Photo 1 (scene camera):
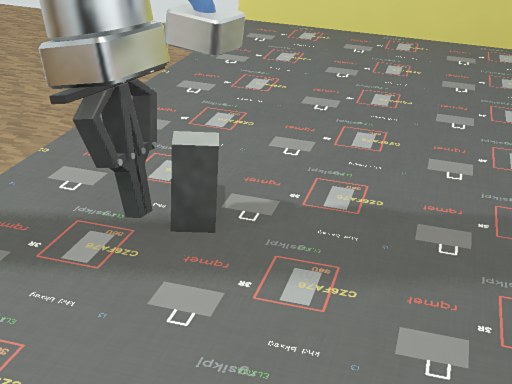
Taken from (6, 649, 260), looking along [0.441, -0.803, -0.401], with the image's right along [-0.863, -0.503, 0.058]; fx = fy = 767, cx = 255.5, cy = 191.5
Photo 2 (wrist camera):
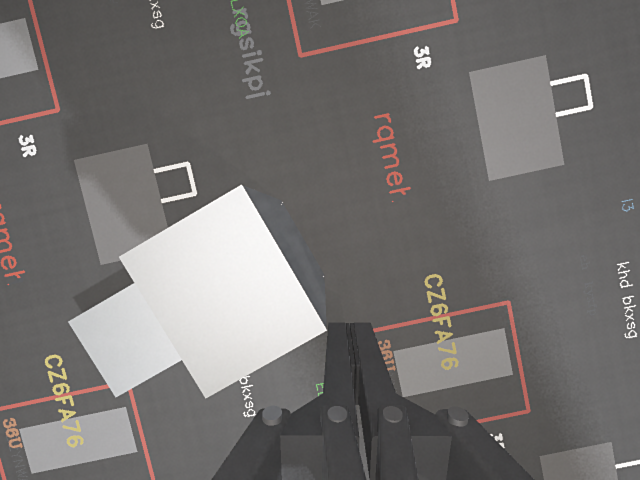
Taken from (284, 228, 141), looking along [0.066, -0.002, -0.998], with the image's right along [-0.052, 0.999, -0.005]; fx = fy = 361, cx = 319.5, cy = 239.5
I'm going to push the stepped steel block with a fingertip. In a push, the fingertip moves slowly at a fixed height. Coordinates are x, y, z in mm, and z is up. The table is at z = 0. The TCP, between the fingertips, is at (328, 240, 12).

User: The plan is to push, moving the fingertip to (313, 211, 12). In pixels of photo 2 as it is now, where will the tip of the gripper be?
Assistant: (269, 295)

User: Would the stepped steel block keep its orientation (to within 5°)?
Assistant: Yes.

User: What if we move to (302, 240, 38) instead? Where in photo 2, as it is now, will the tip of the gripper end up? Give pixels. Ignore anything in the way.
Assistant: (361, 283)
